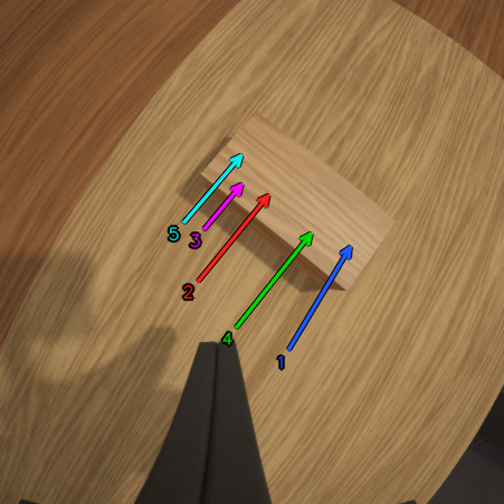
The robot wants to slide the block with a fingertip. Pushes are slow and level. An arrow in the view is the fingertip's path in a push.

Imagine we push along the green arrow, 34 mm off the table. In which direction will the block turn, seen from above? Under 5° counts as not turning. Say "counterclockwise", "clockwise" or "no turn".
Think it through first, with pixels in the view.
The push goes from (236, 327) to (310, 234).
In the view, it goes mostly up.
The center of mass is at (295, 206). Projected to the push's height, it's at (299, 200).
The push's line passes right of the center of mass.
Pushing up, right of the center of mass, turns it counterclockwise.
Answer: counterclockwise
